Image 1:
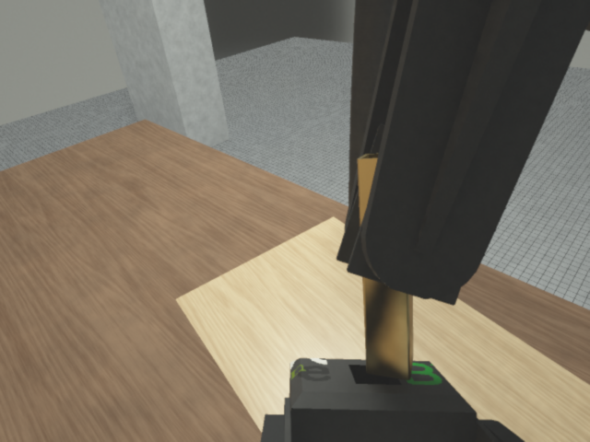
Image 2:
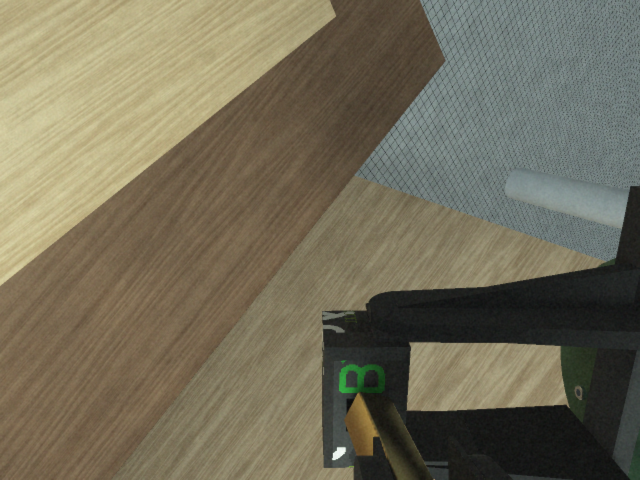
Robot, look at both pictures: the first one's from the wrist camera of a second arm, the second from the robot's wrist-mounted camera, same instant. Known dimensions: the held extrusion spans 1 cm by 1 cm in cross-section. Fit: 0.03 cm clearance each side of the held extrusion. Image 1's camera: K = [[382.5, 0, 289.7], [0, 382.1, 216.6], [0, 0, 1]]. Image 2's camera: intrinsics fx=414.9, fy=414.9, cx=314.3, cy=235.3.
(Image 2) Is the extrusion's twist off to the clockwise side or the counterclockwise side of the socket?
clockwise

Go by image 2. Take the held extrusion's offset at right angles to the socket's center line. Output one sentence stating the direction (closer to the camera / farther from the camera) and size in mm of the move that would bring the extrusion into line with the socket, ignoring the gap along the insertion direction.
Move it 3.9 mm farther from the camera.

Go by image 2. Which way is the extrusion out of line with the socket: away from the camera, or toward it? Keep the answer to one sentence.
It is out of line toward the camera.

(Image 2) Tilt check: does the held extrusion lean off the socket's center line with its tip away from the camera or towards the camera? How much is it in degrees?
towards, 9°

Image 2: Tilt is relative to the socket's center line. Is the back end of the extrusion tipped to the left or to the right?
right

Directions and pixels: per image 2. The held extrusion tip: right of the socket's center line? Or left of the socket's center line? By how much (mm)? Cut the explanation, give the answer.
right, 0.7 mm

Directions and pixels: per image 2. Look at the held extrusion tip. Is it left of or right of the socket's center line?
right

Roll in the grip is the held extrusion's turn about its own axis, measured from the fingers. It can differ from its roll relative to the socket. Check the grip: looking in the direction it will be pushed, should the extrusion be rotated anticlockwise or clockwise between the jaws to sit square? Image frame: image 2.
It should be rotated anticlockwise between the jaws.

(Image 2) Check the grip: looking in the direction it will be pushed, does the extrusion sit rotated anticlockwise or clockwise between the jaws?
It sits rotated clockwise between the jaws.
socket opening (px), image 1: (373, 374)
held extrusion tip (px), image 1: (390, 363)
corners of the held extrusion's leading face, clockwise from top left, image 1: (372, 349), (413, 354), (410, 380), (365, 373)
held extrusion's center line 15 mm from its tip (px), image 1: (388, 307)
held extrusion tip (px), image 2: (367, 409)
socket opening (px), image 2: (365, 415)
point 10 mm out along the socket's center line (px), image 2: (370, 442)
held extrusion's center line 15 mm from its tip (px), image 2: (388, 458)
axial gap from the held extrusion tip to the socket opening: 2.6 mm
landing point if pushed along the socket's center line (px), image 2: (366, 402)
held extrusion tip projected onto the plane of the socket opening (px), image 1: (389, 374)
